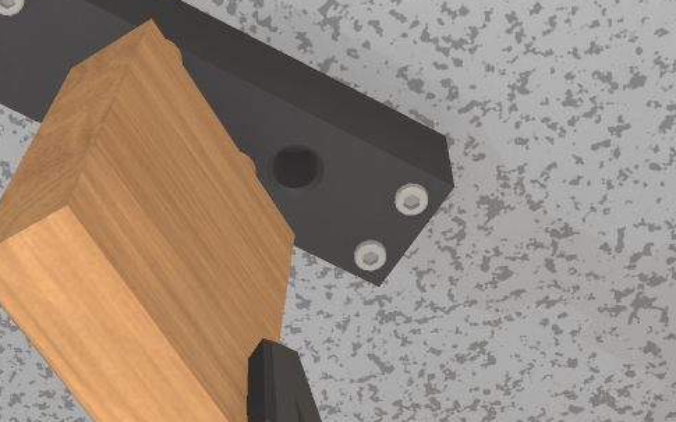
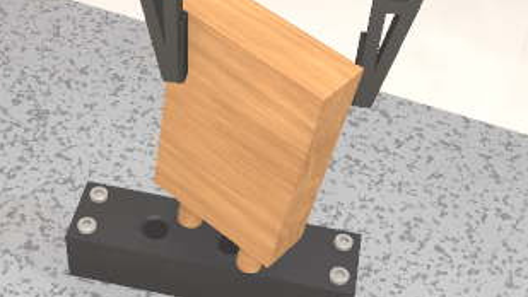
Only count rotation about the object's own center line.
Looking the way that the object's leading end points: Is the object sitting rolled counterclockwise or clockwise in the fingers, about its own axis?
clockwise
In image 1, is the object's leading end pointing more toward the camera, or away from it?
away
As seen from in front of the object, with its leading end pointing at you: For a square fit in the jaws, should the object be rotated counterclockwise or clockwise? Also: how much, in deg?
29° clockwise
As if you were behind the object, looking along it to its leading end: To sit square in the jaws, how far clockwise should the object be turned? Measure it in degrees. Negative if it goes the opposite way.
-29
